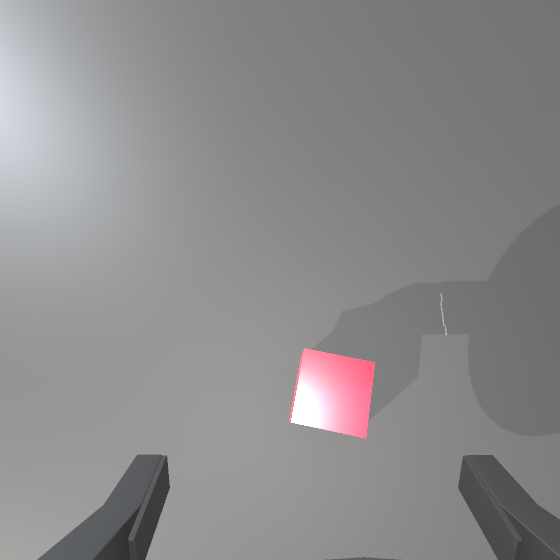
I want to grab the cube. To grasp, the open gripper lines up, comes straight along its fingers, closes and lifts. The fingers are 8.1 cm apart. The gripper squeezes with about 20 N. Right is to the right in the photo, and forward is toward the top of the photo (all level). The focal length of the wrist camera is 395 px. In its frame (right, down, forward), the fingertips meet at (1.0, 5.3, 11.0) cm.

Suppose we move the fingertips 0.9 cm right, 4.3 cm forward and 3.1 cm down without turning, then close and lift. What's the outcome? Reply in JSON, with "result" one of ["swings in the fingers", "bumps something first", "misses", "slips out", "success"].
{"result": "slips out"}

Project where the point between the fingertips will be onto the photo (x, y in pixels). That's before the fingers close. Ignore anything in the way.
(328, 338)

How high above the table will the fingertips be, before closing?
2.9 cm

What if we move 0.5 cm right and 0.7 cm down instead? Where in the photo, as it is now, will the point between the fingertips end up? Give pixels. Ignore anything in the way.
(329, 468)

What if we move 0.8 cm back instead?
(315, 504)
